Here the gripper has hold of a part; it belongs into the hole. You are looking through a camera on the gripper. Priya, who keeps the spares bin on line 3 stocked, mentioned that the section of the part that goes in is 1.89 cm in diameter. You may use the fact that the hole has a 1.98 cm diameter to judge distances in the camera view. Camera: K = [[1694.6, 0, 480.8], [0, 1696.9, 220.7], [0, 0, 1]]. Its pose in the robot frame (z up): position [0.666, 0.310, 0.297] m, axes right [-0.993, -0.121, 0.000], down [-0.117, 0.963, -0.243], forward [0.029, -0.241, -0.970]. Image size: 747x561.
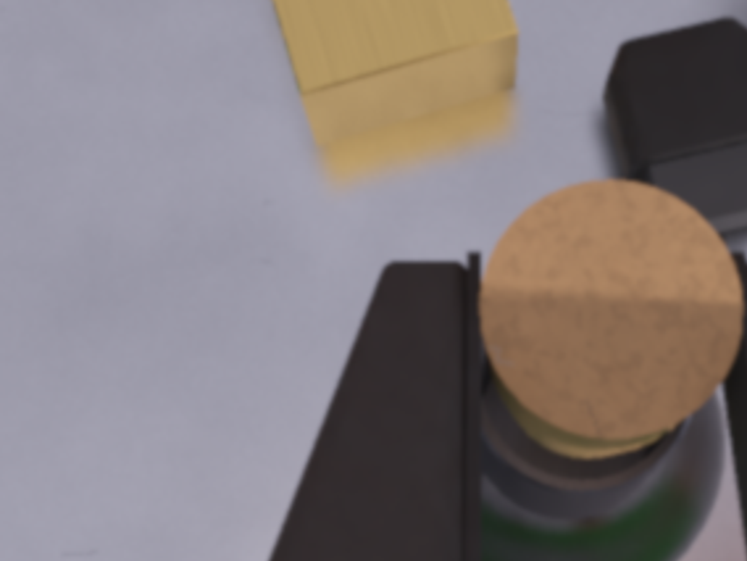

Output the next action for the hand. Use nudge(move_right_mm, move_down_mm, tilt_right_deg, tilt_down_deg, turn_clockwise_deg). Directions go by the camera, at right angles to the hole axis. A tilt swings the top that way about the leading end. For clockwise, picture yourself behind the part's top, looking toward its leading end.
nudge(-0.1, -0.4, 0, 0, 0)

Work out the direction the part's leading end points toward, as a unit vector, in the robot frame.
[0.00, 0.00, -1.00]

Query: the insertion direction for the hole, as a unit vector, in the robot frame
[0.00, 0.00, -1.00]

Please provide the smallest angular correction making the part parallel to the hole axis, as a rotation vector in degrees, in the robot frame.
[0, 0, 0]

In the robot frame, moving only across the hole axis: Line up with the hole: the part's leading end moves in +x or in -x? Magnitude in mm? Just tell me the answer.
+x, 0.1 mm

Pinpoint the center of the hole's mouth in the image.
[581, 378]

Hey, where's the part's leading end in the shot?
[586, 371]

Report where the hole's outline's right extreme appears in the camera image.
[682, 378]

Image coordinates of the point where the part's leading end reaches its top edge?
[585, 287]

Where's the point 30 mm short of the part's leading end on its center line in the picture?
[609, 310]

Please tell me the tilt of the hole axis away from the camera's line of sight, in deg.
9°

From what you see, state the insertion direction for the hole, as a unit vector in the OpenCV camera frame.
[0.00, 0.24, 0.97]

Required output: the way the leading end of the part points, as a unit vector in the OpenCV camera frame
[0.00, 0.24, 0.97]

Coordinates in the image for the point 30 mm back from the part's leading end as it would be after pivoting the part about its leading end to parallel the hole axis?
[609, 310]

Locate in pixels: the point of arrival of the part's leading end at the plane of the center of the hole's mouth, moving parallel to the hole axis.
[582, 382]
